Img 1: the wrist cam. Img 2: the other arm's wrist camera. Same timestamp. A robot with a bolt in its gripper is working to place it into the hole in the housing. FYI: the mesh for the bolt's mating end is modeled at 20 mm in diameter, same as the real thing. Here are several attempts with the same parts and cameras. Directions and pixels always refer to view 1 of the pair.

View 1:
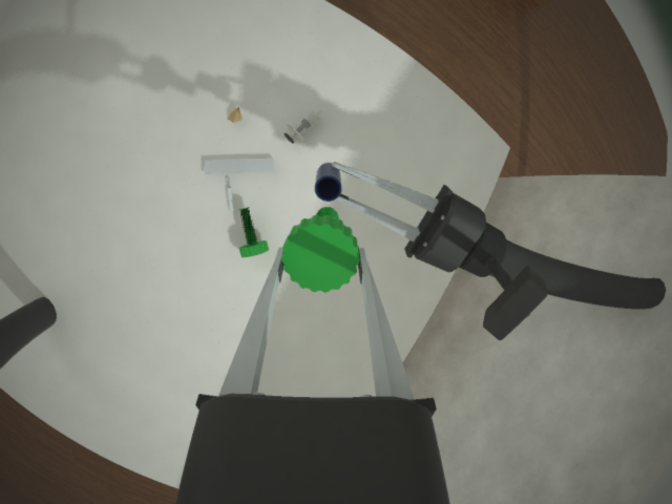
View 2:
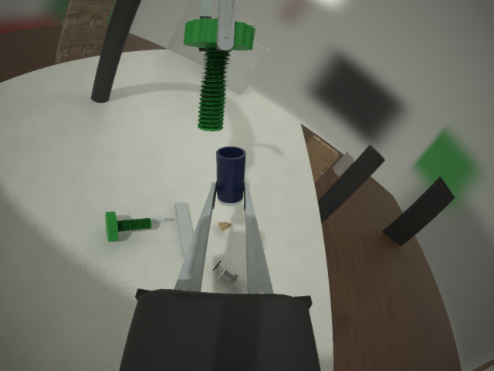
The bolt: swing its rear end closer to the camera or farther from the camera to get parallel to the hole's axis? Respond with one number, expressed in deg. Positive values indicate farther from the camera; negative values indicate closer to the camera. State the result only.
5
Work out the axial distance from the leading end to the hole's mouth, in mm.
23

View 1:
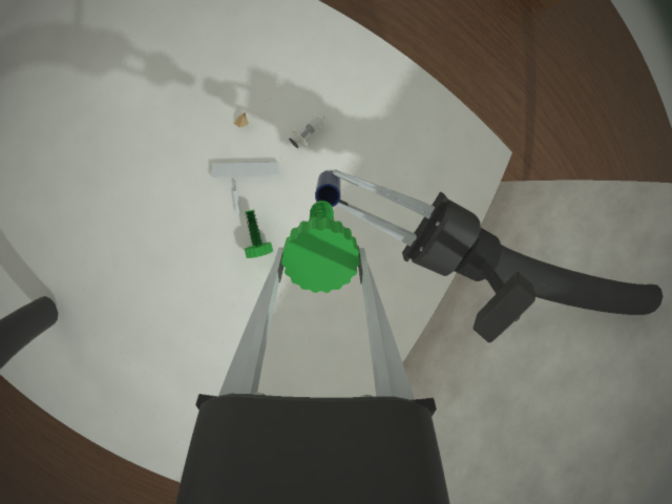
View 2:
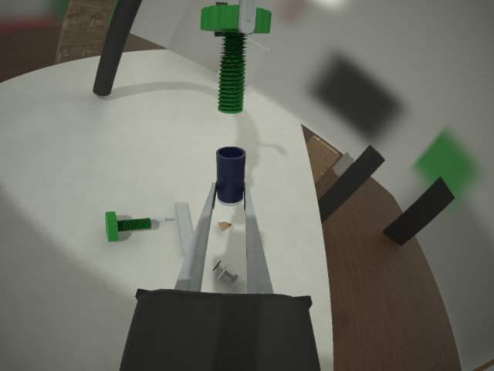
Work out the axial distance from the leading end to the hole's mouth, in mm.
35

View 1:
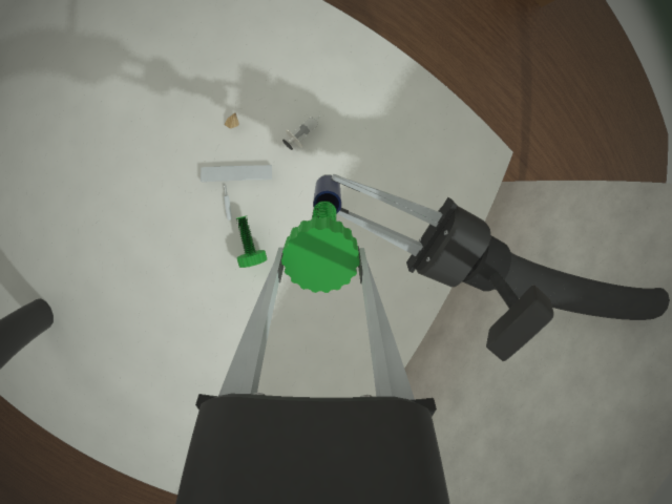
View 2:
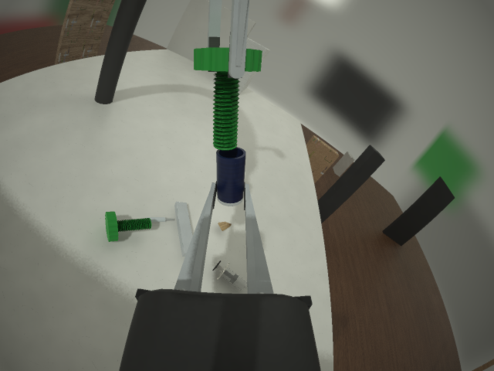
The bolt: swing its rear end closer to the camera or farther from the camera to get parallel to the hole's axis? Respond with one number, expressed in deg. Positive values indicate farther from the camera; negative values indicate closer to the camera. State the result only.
1
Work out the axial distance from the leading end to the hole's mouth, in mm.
6

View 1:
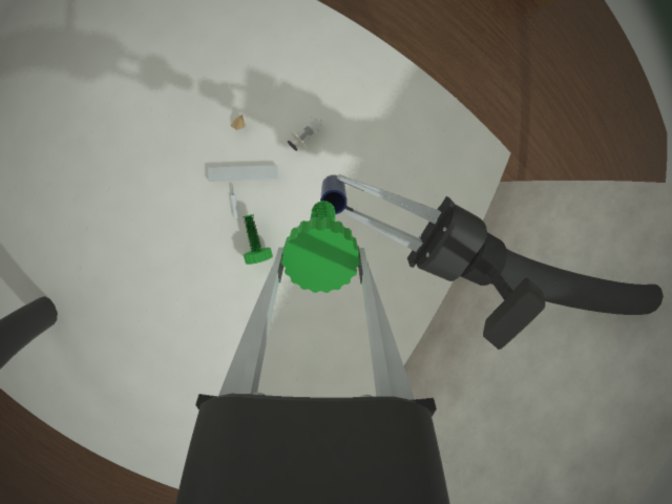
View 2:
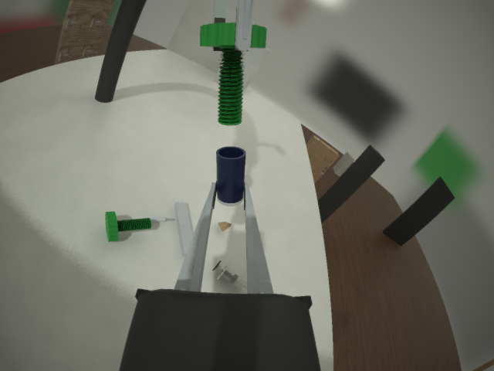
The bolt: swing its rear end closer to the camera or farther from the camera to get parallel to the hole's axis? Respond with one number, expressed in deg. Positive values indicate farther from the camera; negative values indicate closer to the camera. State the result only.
0
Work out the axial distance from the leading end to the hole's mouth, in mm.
23

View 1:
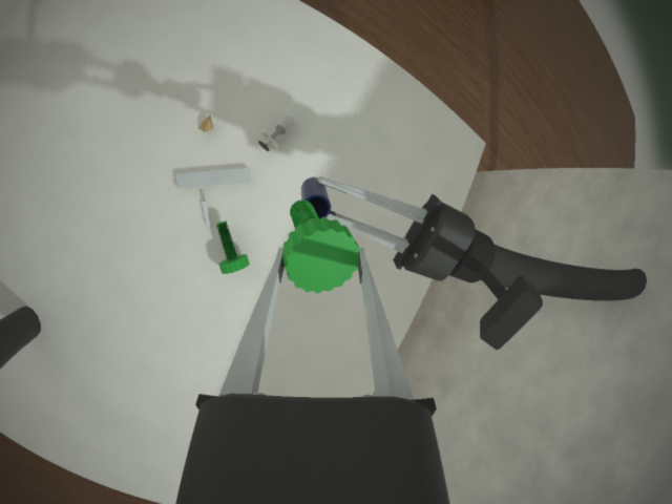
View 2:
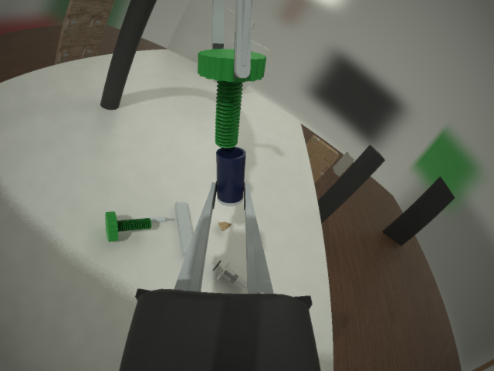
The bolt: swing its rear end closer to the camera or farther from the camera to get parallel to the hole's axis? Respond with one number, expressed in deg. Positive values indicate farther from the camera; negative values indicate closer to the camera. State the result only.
-2
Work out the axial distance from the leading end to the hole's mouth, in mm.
4
